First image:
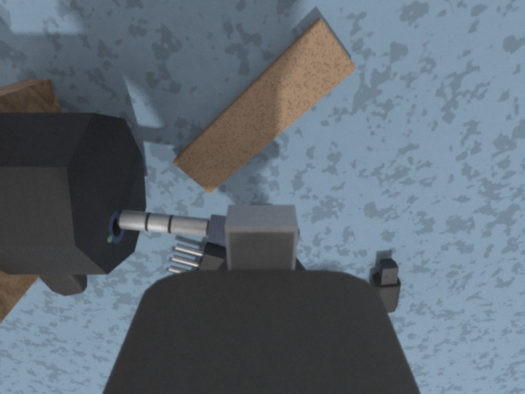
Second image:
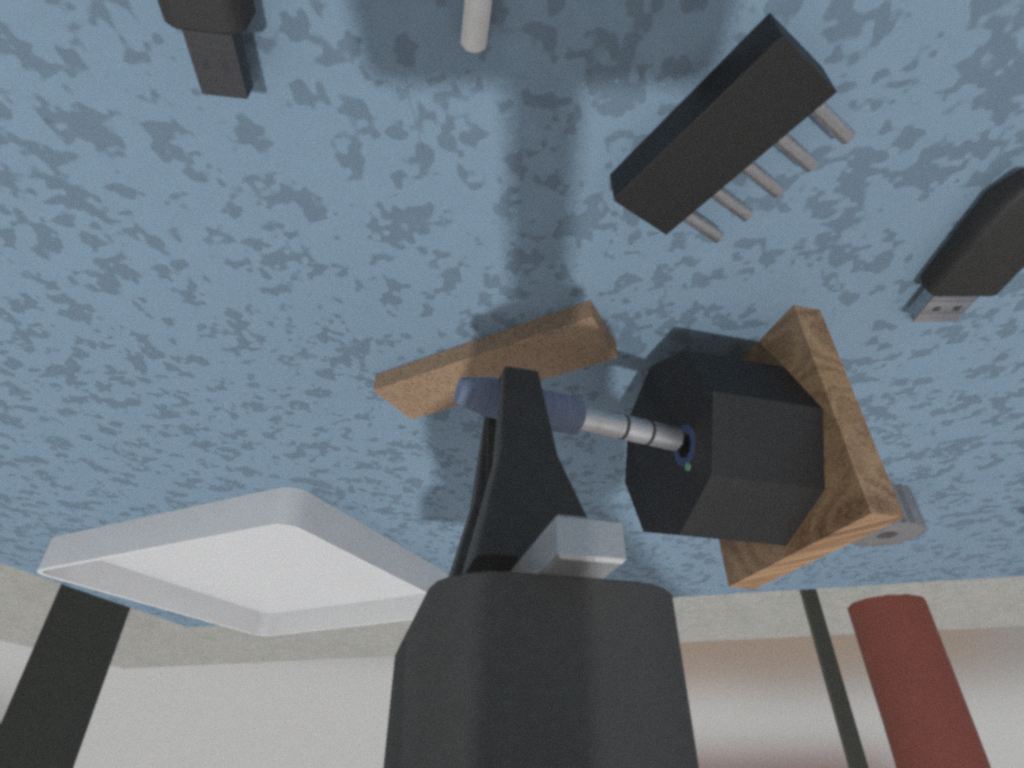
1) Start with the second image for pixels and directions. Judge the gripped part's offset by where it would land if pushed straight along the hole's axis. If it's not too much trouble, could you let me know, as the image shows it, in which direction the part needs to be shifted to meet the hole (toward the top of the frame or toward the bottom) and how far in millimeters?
Toward the bottom of the frame, 1.3 mm

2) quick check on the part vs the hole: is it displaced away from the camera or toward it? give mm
away from the camera, 2.5 mm

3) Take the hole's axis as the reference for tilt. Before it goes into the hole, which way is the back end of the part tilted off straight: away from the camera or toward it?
The back end is tilted 6° toward the camera.

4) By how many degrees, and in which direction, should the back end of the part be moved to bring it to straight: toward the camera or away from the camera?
6°, away from the camera

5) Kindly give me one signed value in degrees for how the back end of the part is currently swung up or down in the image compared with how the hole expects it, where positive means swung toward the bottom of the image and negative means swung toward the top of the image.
-4°

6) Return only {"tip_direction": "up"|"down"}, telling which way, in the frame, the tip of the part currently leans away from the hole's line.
{"tip_direction": "down"}

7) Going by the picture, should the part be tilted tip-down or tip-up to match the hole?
tip-up
